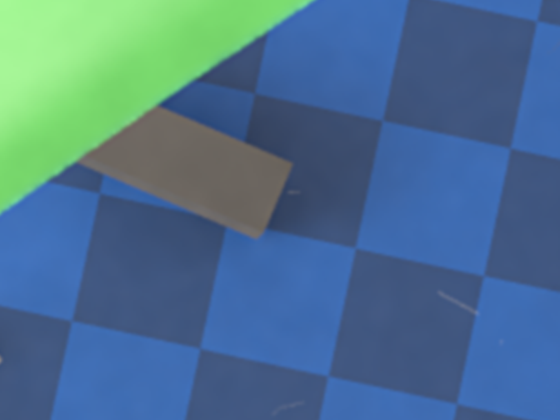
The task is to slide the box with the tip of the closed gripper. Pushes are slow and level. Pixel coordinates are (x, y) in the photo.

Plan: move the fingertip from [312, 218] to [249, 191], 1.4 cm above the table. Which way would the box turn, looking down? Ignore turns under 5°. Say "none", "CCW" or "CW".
none
